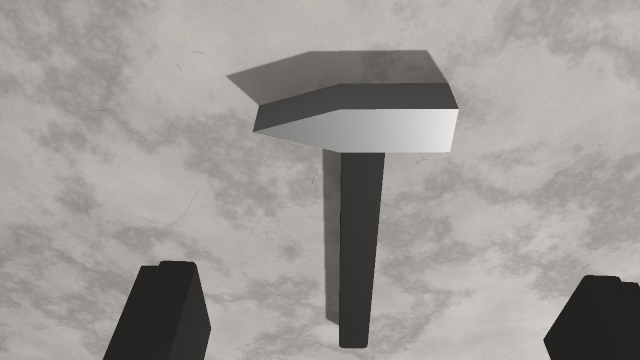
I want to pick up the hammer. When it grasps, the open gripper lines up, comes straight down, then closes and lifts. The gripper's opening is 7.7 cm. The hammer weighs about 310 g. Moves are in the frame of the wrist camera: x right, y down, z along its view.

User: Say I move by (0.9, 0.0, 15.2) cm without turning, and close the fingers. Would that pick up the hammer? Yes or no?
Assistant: Yes

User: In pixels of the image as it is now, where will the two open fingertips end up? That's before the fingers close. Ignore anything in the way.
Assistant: (291, 225) and (430, 230)

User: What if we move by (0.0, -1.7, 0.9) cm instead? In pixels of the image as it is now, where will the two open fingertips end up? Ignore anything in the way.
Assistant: (214, 214) and (541, 225)

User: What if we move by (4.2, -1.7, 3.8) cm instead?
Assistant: (376, 207) and (632, 215)

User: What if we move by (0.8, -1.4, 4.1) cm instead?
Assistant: (264, 215) and (515, 224)
